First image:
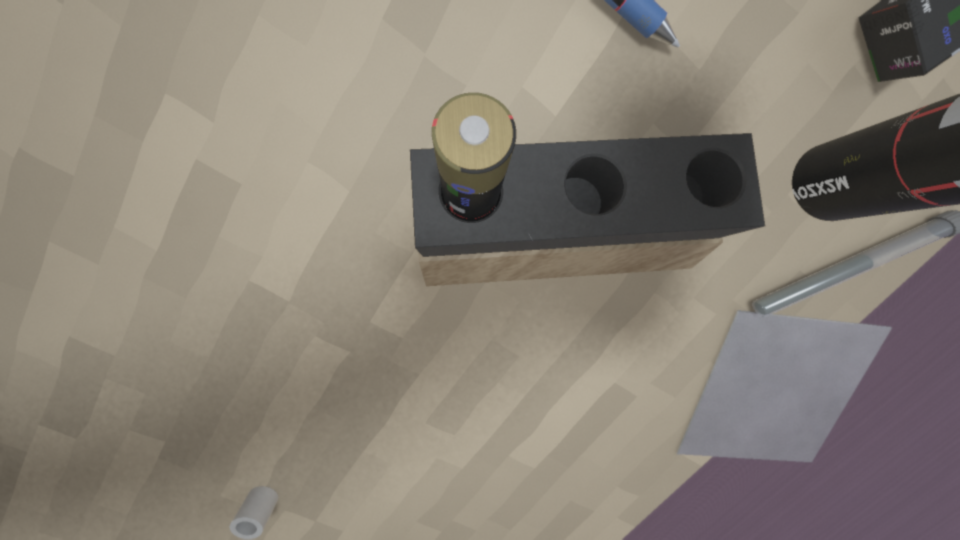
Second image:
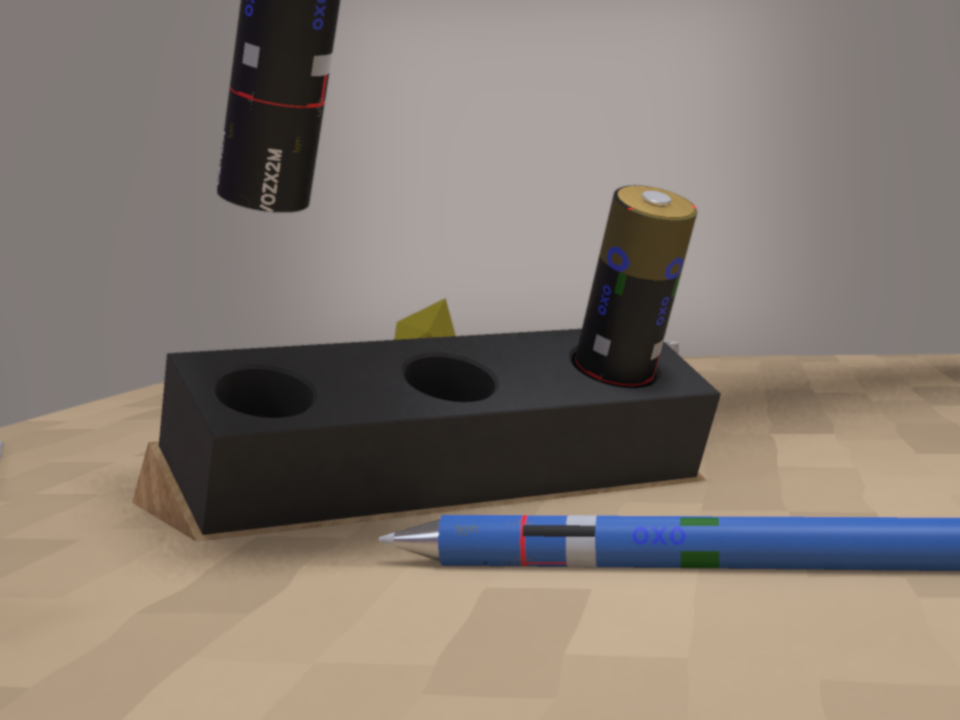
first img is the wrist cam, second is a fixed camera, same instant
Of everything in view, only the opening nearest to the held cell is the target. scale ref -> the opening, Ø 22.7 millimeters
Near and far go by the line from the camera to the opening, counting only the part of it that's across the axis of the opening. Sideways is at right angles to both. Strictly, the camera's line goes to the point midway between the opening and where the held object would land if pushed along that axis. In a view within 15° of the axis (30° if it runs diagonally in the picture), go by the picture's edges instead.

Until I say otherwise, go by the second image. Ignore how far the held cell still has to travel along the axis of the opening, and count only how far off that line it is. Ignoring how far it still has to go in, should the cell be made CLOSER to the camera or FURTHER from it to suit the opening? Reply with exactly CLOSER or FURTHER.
CLOSER
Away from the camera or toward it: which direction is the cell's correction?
Toward the camera.
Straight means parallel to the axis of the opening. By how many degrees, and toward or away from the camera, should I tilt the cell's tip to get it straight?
6 degrees, away from the camera.
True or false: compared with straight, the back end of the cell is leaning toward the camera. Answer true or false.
false
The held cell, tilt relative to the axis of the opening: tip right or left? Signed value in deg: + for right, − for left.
-1
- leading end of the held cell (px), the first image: (829, 182)
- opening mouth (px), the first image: (715, 177)
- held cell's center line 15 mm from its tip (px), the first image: (894, 166)
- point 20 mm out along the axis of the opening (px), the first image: (758, 156)
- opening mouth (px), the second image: (264, 390)
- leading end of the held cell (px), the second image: (262, 198)
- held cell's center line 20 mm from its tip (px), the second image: (275, 112)
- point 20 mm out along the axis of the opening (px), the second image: (274, 313)
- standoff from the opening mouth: 41 mm
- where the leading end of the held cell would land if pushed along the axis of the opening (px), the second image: (244, 356)
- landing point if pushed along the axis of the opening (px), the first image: (720, 218)
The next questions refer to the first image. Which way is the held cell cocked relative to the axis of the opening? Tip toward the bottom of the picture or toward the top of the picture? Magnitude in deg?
4 deg up
